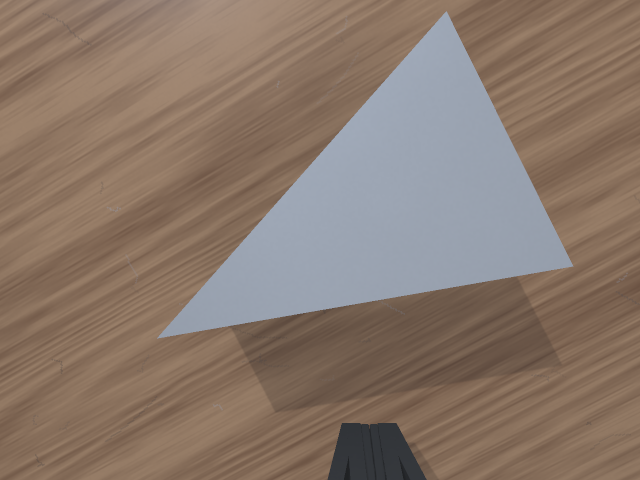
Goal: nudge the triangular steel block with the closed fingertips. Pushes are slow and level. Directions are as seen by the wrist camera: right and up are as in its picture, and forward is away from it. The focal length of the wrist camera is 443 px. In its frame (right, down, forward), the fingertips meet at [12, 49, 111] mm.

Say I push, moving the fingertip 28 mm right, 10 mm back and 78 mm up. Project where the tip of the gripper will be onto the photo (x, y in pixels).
[497, 116]

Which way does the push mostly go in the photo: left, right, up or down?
up

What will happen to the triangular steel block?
It slides, and turns counterclockwise by about 45° (seen from above).
